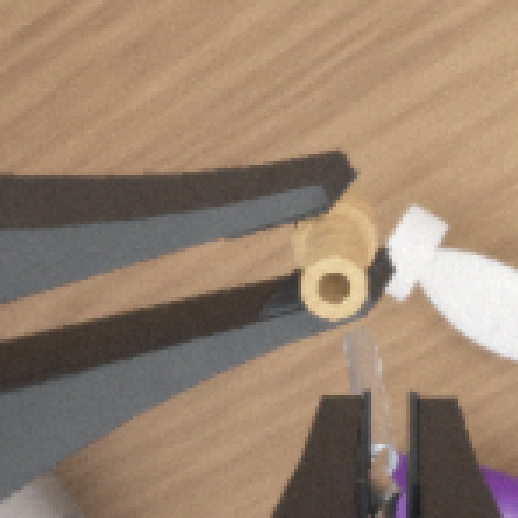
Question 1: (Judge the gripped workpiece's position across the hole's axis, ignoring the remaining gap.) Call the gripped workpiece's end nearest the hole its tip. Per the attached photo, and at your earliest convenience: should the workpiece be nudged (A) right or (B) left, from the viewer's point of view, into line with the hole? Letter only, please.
B

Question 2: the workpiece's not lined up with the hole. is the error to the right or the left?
to the right

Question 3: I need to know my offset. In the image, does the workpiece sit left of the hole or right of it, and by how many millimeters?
Right of it, 2.8 mm

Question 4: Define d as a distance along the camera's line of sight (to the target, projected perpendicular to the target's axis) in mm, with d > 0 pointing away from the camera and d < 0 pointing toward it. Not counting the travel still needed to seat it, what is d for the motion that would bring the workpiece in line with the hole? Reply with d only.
3.5

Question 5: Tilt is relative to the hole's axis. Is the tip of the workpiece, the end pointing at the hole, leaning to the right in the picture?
No
